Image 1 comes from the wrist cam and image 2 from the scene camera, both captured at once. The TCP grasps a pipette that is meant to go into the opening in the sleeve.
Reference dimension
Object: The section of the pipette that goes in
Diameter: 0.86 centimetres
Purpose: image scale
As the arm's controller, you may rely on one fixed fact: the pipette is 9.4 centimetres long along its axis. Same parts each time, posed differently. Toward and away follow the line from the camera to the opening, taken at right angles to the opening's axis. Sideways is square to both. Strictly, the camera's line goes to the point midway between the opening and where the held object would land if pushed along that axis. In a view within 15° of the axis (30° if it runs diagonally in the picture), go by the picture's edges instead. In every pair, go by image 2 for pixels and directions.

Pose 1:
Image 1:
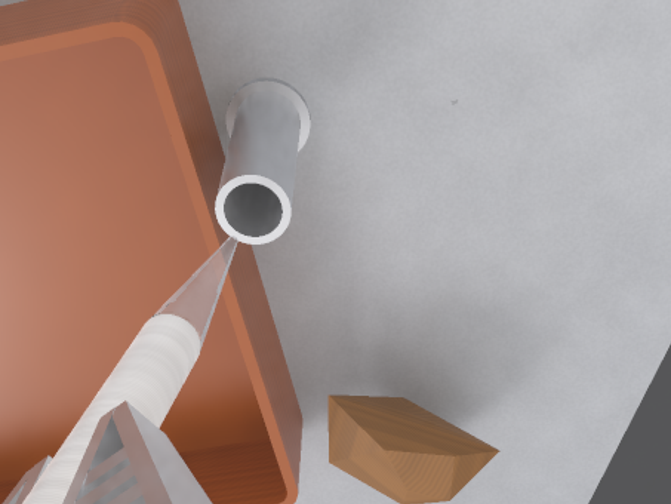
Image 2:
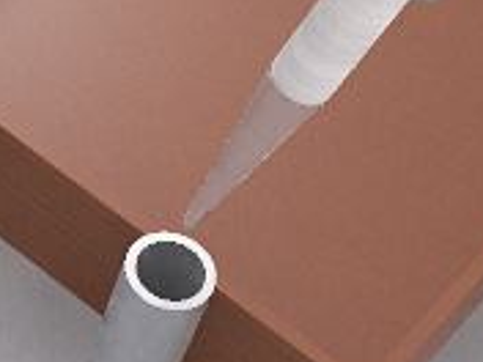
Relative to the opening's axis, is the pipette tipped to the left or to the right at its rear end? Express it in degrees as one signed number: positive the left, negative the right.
-9.5
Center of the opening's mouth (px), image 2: [170, 270]
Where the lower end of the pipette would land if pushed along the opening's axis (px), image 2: [176, 250]
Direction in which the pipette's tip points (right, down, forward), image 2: [-0.19, 0.53, 0.83]

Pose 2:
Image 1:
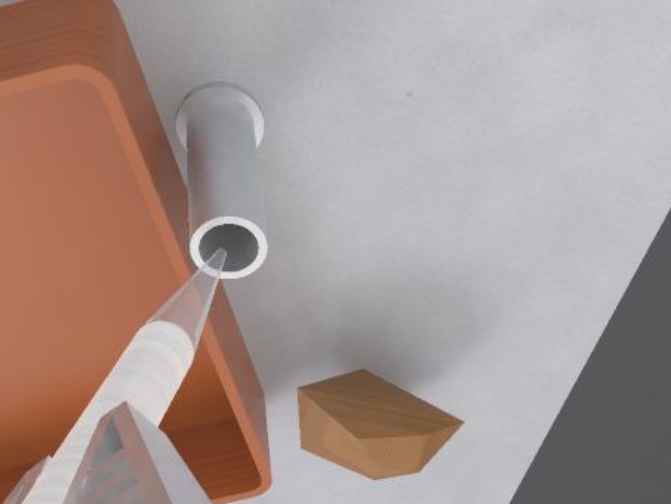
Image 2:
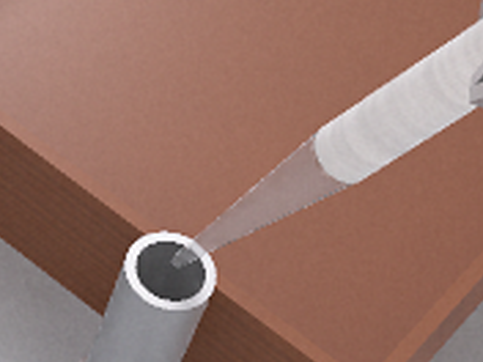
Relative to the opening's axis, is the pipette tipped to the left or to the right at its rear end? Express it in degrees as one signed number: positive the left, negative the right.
-21.6
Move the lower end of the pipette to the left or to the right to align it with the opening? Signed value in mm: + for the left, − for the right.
0.2
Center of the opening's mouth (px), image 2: [170, 270]
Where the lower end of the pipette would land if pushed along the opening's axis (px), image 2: [174, 264]
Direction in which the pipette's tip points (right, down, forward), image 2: [-0.37, 0.42, 0.83]

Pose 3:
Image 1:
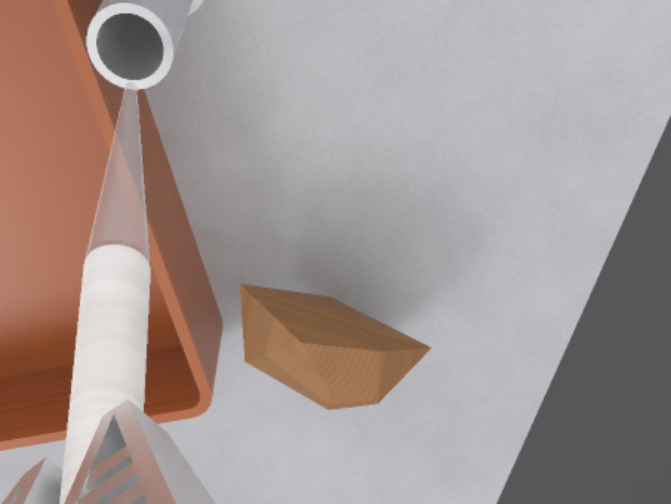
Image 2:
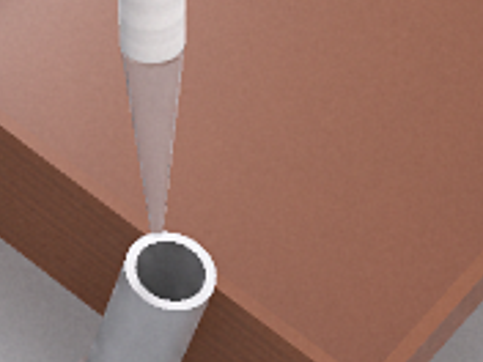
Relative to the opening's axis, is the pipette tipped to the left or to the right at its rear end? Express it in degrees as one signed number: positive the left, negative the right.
14.5
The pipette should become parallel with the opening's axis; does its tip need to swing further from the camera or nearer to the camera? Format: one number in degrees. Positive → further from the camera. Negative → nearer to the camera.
4.1
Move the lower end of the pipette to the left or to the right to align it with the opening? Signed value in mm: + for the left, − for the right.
-3.9
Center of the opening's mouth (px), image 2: [170, 270]
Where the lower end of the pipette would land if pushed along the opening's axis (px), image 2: [149, 251]
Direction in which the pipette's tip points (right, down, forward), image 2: [0.17, 0.69, 0.70]
